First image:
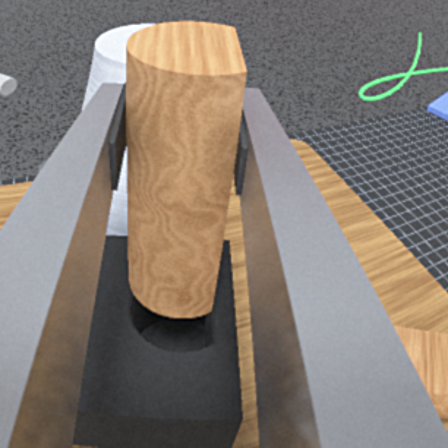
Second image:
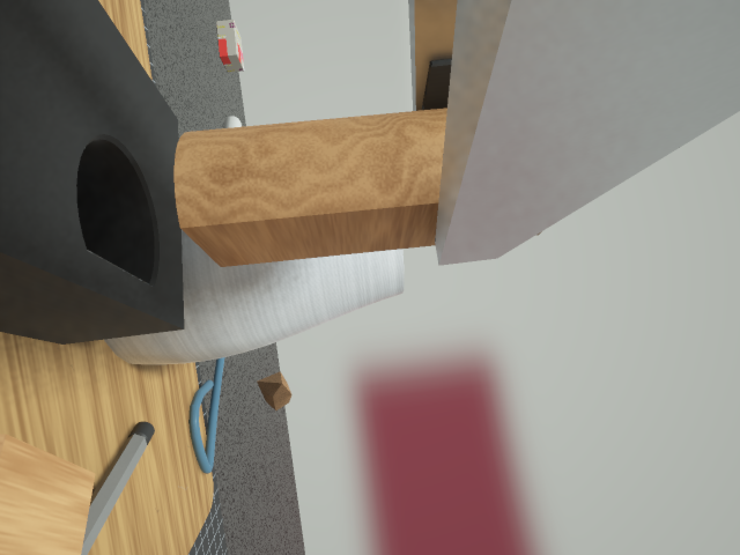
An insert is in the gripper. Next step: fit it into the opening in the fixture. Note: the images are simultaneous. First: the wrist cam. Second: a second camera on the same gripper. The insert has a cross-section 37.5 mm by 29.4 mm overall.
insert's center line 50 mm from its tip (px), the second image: (400, 190)
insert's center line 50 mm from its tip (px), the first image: (189, 166)
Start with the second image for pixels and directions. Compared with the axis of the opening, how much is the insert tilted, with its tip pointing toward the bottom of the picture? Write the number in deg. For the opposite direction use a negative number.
-1
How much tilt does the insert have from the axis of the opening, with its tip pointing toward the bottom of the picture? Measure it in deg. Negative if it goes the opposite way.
-1
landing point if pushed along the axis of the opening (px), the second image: (125, 218)
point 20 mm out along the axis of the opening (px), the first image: (183, 275)
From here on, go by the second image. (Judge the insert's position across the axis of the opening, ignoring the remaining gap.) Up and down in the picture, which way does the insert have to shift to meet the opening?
Down
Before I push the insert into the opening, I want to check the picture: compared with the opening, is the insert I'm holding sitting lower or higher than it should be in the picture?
higher
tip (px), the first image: (180, 276)
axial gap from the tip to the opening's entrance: 18.9 mm
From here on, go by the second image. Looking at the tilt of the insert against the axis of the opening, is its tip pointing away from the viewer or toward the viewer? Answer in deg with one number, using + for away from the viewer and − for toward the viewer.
0
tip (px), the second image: (201, 209)
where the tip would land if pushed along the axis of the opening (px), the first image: (179, 307)
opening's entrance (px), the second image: (124, 221)
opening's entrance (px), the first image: (181, 307)
